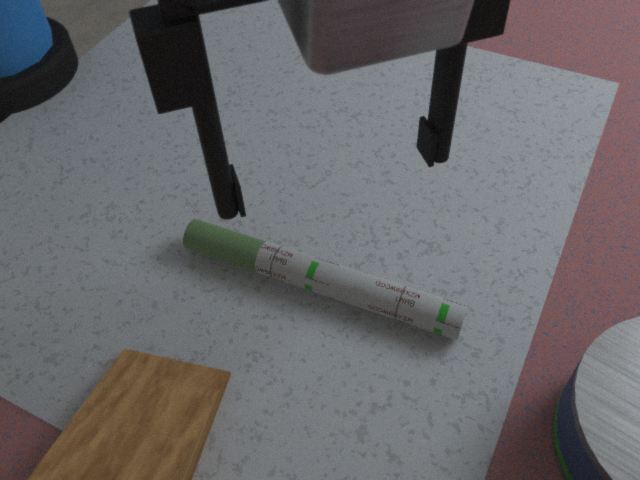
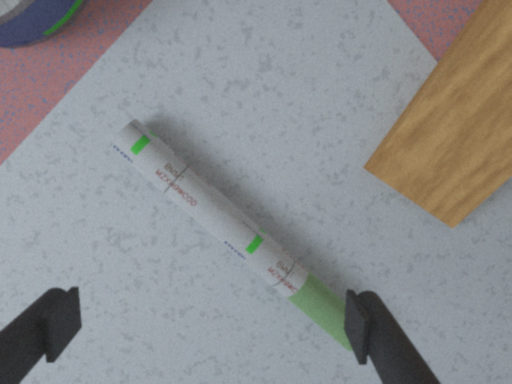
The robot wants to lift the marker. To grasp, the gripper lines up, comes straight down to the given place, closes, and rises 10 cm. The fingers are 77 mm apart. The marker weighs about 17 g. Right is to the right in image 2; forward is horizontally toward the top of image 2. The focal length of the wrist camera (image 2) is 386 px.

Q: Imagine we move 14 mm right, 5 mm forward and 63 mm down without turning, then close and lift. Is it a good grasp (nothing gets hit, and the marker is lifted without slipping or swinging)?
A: Yes

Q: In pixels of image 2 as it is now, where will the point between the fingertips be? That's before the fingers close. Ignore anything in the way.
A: (258, 227)

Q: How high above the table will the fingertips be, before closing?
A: 6 mm
